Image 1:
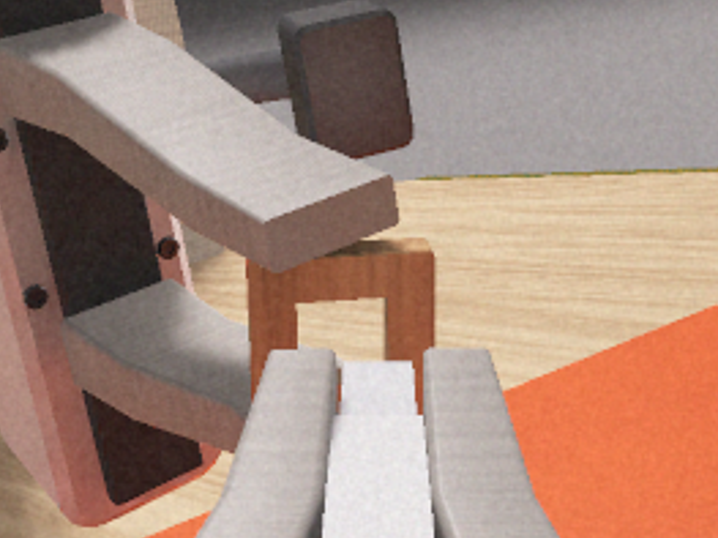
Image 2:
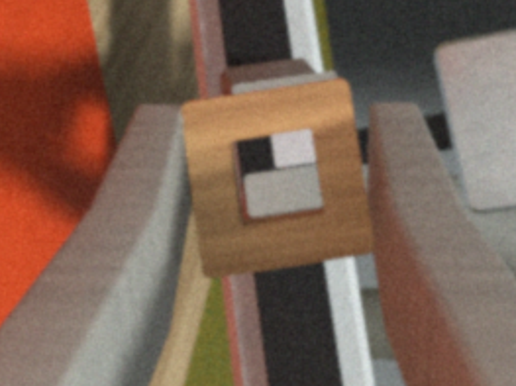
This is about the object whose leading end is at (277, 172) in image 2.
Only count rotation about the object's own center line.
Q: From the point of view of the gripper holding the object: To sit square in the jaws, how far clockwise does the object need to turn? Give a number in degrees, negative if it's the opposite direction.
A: 8

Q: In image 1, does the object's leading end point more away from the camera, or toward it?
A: toward

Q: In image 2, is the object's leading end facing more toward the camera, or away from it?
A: away
